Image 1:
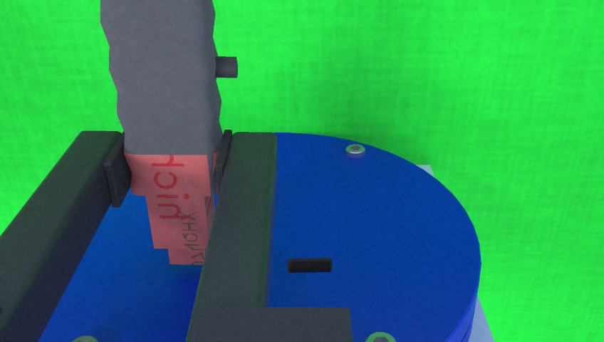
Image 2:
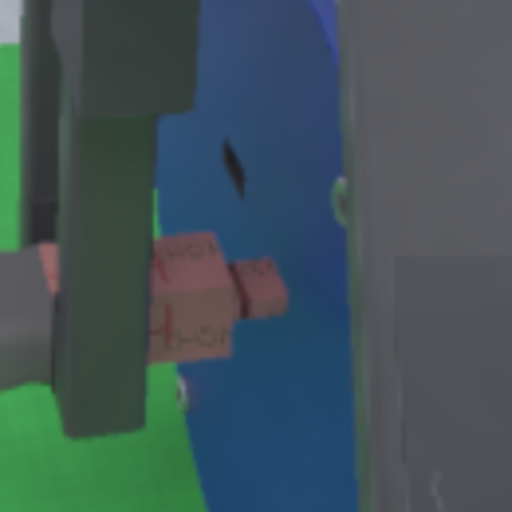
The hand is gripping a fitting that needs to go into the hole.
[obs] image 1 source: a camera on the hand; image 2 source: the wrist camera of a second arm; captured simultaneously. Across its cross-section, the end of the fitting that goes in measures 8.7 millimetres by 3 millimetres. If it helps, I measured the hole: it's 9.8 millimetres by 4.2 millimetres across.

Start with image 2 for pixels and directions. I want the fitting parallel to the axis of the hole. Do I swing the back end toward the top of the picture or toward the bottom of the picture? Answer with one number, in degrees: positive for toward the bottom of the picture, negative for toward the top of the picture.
2
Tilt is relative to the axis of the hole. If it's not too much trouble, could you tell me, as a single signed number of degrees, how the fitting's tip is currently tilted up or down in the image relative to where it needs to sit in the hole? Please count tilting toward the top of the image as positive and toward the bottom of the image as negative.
-2°
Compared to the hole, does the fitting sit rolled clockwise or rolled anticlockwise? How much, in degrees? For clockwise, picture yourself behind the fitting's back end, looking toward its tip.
2 degrees anticlockwise
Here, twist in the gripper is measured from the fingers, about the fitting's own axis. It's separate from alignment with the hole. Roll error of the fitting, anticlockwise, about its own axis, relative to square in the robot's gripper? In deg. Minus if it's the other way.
0
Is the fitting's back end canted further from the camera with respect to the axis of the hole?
Yes
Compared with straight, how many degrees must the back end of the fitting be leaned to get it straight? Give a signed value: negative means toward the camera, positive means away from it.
-3°
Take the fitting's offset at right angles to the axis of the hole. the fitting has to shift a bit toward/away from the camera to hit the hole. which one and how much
away, 23 mm
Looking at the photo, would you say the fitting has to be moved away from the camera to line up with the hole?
Yes
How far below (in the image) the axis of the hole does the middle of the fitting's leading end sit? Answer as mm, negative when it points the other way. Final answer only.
17
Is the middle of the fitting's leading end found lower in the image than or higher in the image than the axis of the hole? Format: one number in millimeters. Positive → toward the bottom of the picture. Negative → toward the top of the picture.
17
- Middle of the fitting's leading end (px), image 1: (189, 260)
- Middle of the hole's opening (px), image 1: (309, 265)
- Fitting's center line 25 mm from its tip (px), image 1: (178, 170)
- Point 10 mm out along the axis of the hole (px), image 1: (307, 231)
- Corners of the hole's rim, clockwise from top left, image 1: (289, 259), (330, 259), (330, 270), (288, 271)
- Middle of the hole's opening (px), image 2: (233, 167)
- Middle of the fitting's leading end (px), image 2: (278, 285)
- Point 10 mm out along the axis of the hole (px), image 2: (169, 176)
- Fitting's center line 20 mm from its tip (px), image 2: (134, 302)
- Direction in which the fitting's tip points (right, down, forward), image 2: [0.96, -0.04, 0.27]
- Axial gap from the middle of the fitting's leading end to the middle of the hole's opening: 2 mm
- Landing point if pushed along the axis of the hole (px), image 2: (296, 283)
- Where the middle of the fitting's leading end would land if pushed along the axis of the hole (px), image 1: (191, 268)
